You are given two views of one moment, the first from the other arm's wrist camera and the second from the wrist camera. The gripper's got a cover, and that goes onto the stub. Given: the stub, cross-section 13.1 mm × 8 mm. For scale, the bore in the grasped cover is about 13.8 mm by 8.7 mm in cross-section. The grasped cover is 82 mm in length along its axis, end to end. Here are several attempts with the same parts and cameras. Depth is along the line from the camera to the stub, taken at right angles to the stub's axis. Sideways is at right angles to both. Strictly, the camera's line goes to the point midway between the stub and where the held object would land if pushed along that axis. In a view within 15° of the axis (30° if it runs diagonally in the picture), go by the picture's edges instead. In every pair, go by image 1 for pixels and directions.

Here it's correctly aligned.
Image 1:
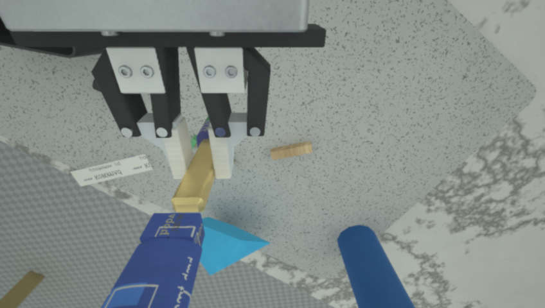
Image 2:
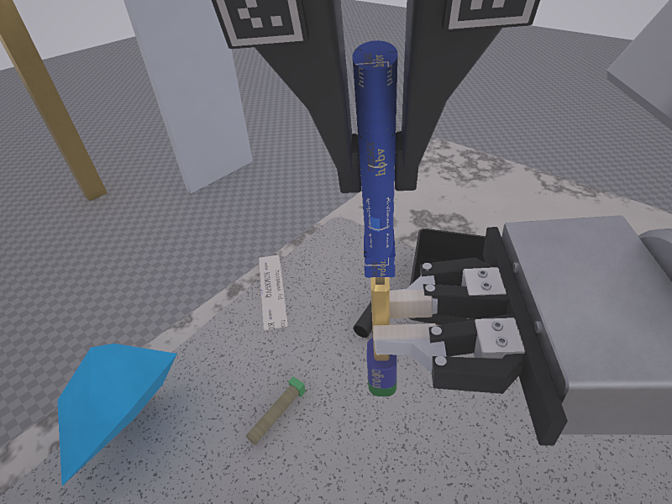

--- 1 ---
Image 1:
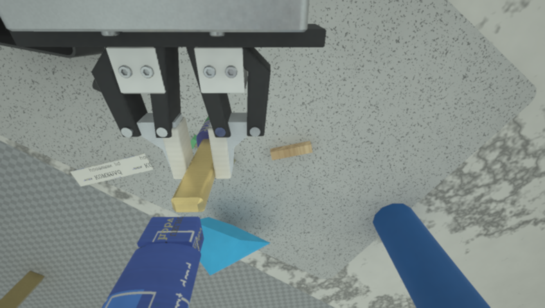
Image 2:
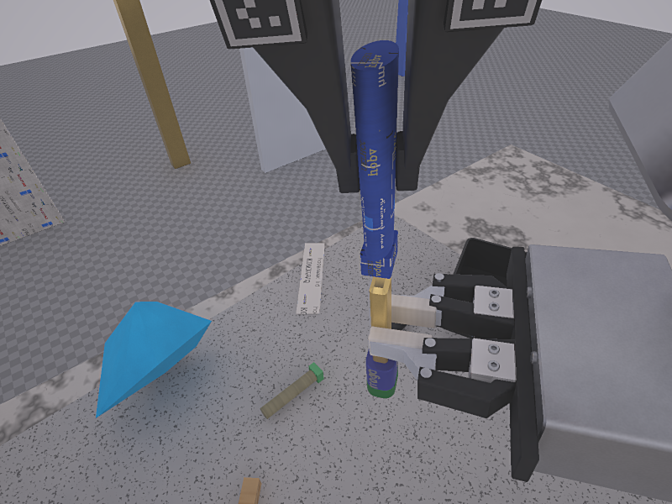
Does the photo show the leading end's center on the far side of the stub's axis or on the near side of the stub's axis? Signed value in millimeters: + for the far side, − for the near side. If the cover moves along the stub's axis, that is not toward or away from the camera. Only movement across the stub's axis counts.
0.1
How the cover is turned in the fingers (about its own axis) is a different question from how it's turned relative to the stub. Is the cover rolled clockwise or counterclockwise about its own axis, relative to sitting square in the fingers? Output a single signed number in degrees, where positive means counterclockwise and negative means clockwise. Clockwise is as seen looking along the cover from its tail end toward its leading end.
-12
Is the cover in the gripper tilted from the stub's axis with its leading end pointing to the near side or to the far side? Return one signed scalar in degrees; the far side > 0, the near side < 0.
0
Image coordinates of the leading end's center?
[178, 228]

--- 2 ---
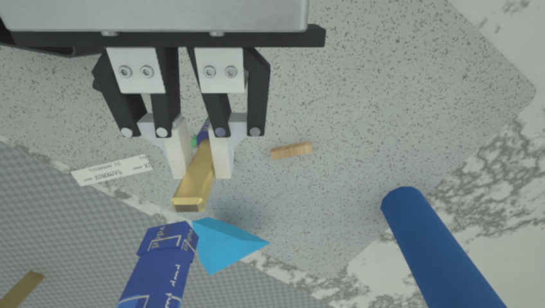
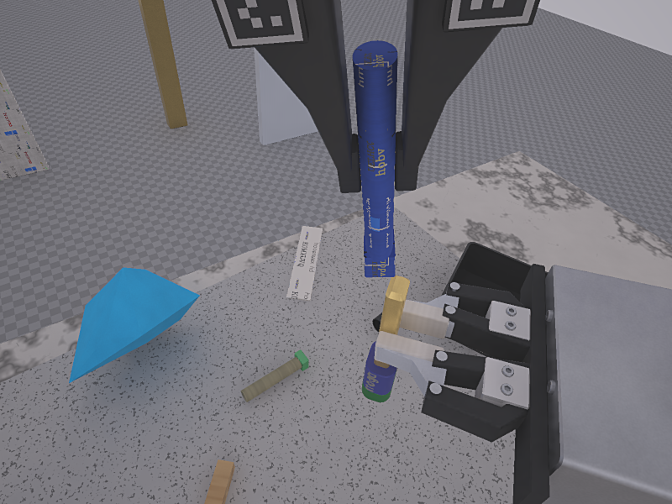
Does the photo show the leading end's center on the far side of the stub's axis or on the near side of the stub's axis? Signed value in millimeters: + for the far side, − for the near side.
11.5
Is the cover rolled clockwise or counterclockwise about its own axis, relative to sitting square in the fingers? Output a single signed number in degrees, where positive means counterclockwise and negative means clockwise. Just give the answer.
0
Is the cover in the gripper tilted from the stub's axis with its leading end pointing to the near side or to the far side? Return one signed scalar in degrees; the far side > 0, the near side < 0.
-6
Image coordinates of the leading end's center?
[174, 232]

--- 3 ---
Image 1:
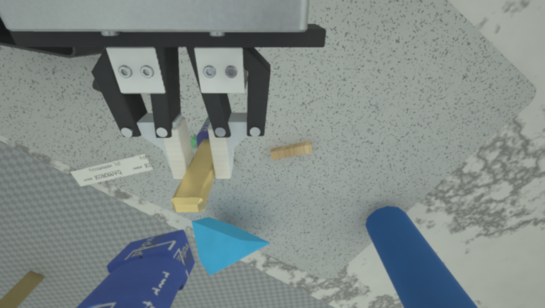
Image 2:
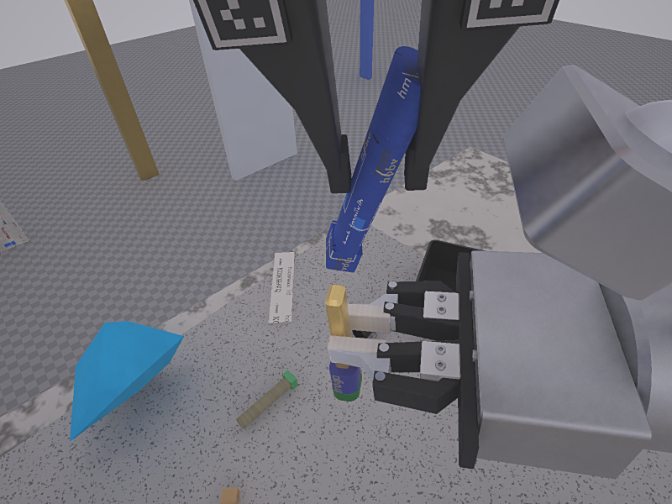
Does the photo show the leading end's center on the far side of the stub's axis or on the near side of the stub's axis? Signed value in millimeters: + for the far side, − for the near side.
-4.2
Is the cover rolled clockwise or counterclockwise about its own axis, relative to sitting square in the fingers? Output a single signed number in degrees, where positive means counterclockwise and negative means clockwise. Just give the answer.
5
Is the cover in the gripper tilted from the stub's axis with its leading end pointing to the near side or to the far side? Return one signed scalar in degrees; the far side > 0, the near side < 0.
19
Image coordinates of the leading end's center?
[162, 253]
